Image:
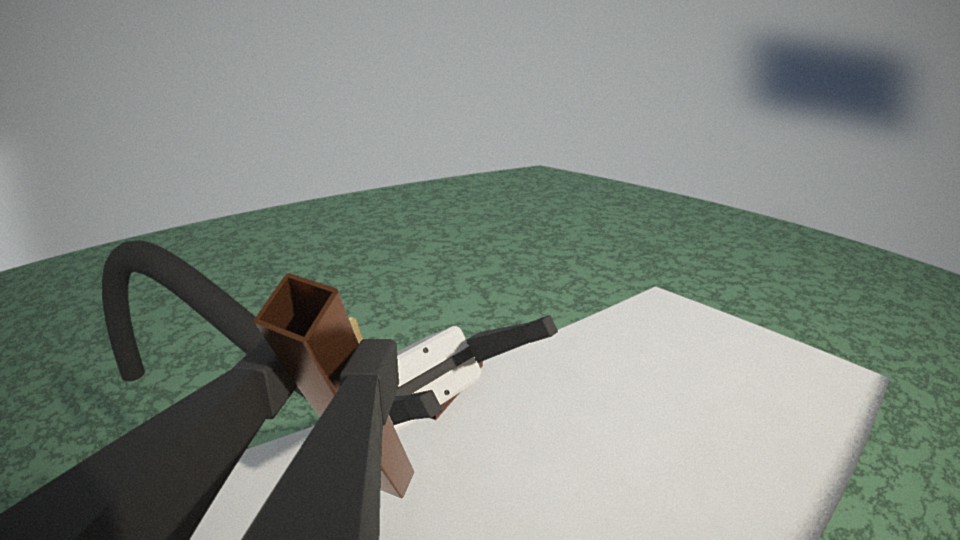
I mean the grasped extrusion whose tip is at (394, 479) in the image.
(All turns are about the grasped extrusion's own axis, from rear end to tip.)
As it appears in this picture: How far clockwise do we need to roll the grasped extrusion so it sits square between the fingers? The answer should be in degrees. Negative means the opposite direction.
-20
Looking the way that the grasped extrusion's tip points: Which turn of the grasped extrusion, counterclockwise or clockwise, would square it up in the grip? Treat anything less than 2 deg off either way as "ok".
Counterclockwise
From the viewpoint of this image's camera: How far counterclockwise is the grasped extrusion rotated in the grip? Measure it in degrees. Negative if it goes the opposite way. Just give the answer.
-20
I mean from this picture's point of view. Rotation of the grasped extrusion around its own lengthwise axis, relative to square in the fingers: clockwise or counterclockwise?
Clockwise
